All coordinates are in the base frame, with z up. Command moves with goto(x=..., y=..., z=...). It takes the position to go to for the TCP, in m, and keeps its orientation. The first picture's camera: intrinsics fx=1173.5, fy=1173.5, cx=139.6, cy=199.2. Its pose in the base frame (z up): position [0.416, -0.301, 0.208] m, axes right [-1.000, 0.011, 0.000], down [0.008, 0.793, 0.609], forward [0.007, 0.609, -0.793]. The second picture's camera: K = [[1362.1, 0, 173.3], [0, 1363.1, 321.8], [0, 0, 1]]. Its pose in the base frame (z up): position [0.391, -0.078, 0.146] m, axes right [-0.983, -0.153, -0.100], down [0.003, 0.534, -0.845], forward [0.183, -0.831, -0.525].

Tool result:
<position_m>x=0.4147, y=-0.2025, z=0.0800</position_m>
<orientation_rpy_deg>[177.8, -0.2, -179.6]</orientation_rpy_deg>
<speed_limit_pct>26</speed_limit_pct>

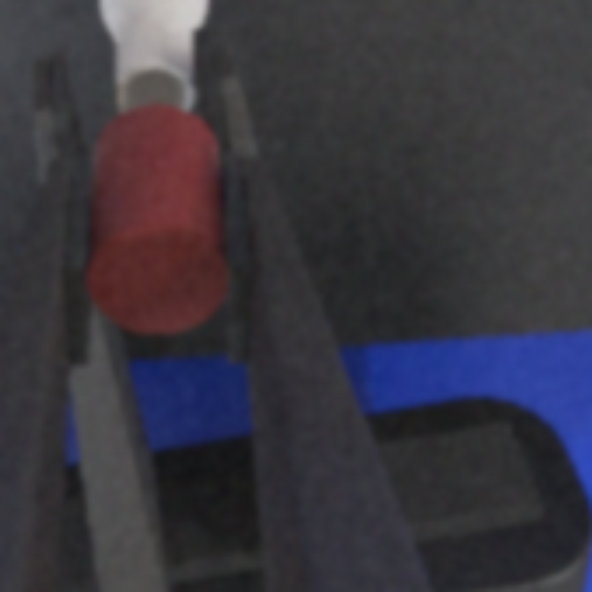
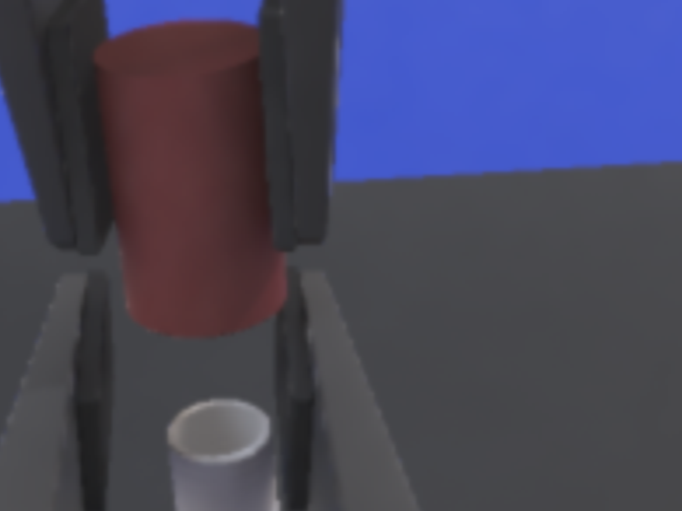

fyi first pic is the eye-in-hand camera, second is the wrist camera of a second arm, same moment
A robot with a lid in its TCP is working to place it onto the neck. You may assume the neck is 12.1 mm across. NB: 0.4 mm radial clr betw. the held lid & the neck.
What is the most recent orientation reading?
[177.8, -0.2, -179.6]
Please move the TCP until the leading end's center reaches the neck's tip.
goto(x=0.4147, y=-0.2017, z=0.0629)
